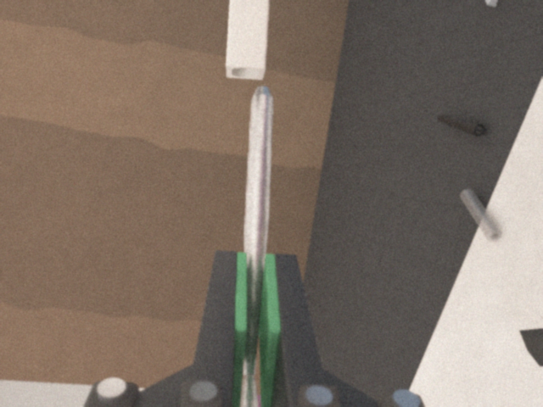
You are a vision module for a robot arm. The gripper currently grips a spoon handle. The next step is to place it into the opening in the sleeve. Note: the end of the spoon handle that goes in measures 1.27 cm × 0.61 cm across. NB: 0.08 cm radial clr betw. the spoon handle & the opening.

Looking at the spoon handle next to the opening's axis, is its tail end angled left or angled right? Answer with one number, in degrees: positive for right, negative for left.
0
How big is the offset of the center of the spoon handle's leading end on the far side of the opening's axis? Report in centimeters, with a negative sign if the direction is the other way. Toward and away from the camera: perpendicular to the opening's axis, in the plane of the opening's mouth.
0.5
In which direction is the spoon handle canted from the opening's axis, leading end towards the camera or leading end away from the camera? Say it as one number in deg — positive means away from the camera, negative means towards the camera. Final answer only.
19
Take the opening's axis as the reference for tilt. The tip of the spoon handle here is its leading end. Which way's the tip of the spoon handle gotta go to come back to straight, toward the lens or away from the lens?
Toward
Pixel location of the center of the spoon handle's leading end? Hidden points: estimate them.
(262, 92)
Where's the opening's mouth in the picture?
(245, 73)
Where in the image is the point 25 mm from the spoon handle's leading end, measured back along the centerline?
(258, 174)
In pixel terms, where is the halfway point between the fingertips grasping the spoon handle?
(252, 290)
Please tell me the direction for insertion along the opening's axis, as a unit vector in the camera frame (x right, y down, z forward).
[0.06, -1.00, -0.03]
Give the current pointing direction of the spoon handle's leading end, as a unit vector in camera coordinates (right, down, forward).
[0.04, -0.95, 0.30]
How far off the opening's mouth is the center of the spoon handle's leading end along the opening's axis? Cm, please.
0.4 cm
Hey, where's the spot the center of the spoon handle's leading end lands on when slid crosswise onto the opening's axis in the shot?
(244, 88)
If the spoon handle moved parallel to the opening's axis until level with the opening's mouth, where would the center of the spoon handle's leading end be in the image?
(263, 77)
